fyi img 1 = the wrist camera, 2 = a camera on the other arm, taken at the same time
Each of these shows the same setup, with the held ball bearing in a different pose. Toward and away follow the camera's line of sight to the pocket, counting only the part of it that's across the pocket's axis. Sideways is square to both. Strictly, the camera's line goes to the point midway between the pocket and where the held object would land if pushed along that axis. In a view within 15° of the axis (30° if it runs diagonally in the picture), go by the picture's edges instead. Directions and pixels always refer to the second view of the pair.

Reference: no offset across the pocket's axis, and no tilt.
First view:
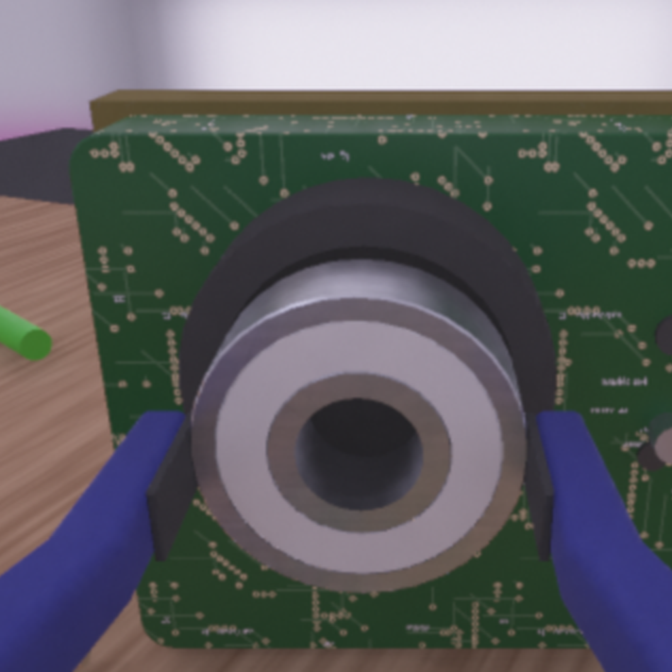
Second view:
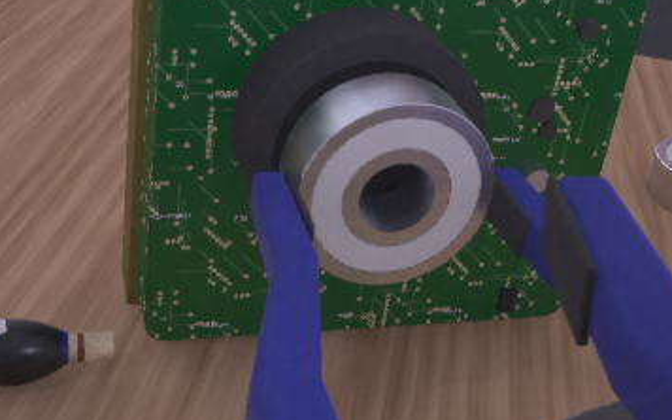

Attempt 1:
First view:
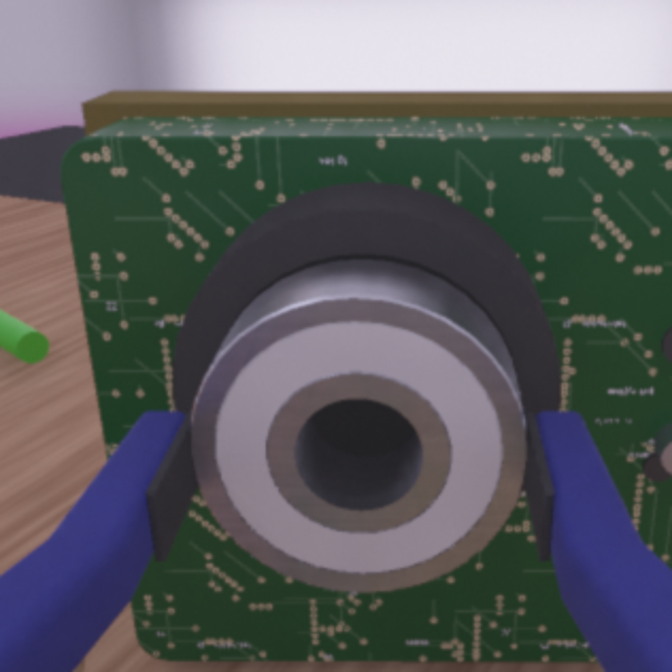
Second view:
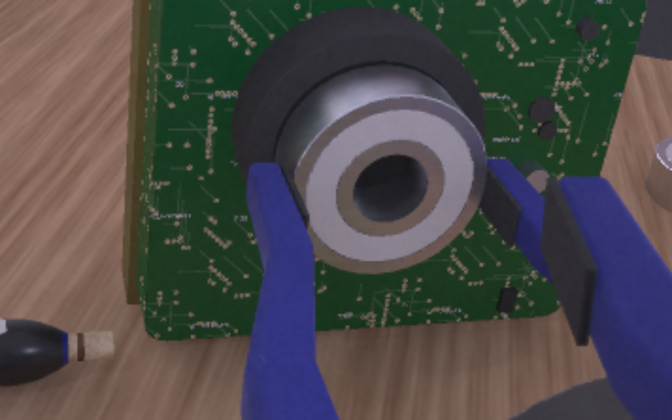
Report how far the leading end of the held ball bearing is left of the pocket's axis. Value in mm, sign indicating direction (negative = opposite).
0.0
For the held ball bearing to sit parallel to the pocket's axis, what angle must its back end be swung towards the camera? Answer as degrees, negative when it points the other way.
0
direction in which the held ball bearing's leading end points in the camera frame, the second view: [-0.25, -0.47, 0.84]
